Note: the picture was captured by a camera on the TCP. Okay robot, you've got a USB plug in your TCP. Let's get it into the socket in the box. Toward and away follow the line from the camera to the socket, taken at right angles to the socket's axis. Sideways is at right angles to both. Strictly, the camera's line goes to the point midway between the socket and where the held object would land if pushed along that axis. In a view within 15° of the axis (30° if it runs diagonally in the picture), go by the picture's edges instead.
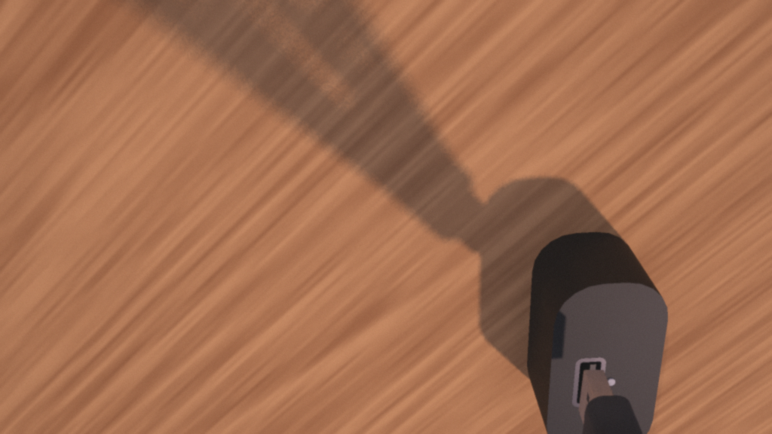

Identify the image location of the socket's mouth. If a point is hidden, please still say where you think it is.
[588, 382]

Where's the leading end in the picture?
[590, 389]

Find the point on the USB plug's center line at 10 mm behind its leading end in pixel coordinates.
[601, 420]

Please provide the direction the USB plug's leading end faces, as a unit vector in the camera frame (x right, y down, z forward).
[-0.01, -0.48, 0.88]

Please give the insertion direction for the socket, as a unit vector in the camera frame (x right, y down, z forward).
[-0.04, -0.45, 0.89]

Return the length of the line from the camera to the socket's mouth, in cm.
20.2 cm

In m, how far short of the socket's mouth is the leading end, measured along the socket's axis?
0.0108 m

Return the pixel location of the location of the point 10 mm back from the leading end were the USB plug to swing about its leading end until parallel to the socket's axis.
[603, 419]

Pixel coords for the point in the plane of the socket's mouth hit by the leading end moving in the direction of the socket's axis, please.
[578, 360]

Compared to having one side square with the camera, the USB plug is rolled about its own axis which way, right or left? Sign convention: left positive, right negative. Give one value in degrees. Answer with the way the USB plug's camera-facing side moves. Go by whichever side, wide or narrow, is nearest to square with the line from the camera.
-21

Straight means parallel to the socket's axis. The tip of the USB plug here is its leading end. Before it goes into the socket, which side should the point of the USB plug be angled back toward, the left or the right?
It should be angled back toward the left.

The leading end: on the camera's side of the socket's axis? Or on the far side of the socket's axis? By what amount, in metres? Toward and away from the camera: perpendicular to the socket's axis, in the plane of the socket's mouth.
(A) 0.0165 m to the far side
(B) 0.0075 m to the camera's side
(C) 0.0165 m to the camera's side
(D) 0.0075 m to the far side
B

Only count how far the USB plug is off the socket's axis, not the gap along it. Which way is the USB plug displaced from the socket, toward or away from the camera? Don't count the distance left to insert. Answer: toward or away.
toward
